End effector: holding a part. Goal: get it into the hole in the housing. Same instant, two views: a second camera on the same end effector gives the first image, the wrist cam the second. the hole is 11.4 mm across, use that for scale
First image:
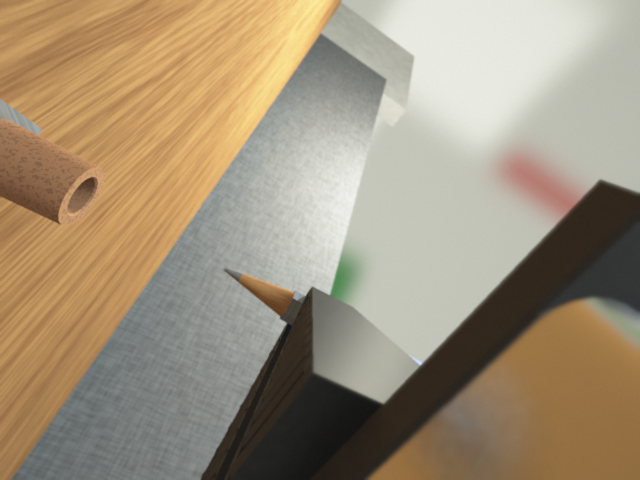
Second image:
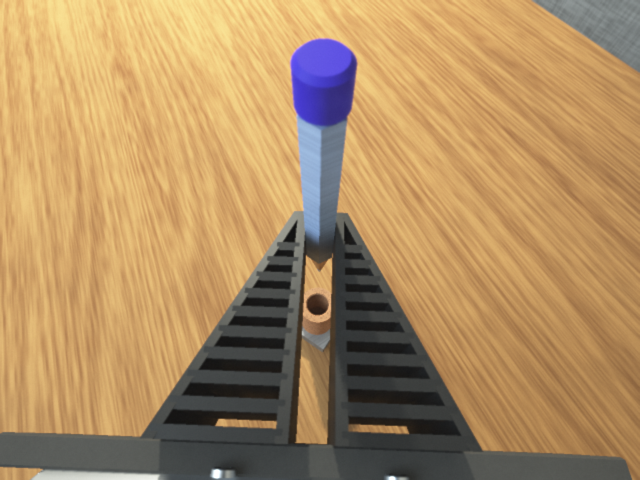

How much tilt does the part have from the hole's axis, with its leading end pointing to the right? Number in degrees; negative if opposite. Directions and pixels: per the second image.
0
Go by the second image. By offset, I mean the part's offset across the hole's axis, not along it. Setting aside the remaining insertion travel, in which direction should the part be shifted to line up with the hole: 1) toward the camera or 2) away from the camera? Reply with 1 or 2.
2
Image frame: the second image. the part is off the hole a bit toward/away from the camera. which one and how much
toward, 1.1 mm
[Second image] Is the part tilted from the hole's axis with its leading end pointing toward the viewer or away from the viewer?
Away
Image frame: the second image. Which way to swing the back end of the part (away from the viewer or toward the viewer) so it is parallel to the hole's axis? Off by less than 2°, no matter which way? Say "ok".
Away
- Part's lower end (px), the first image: (224, 268)
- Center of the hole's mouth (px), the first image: (83, 196)
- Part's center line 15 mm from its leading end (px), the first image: (268, 293)
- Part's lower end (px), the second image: (319, 270)
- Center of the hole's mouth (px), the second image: (317, 304)
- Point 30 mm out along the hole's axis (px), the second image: (318, 281)
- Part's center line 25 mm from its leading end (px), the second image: (319, 247)
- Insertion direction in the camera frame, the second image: [-0.02, 0.50, 0.86]
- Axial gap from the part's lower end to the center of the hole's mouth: 43.1 mm
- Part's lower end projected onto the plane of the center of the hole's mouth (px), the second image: (317, 306)
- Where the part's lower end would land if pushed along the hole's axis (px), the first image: (80, 197)
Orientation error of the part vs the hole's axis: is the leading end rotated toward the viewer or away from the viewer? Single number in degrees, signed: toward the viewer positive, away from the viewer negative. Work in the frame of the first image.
-6
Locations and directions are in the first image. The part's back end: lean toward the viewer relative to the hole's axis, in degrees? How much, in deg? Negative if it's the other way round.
6
